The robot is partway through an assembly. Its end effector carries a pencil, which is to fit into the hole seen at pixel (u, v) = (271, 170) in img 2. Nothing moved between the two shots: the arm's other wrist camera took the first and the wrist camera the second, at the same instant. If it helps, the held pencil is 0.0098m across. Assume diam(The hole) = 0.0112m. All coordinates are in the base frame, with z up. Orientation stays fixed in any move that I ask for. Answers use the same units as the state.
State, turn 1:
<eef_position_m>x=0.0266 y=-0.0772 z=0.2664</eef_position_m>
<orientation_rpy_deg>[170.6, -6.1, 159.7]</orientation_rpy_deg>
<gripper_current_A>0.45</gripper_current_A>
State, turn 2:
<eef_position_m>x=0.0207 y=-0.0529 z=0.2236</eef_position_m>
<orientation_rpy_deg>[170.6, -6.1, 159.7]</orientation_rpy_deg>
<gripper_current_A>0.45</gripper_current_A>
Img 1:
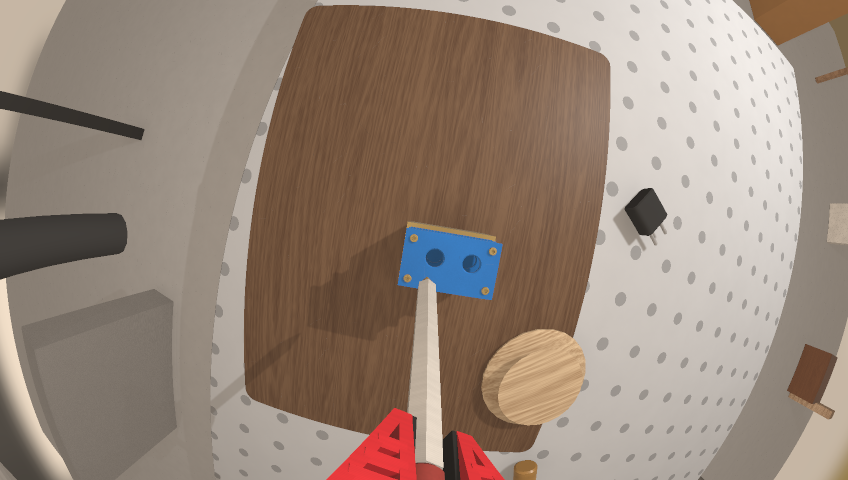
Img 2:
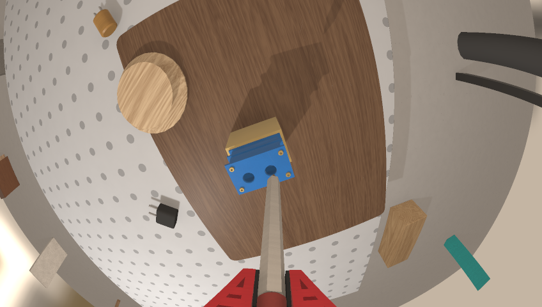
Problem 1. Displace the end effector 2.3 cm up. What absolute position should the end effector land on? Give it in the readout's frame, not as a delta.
x=0.0207 y=-0.0529 z=0.2466
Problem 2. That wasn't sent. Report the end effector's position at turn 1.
x=0.0266 y=-0.0772 z=0.2664
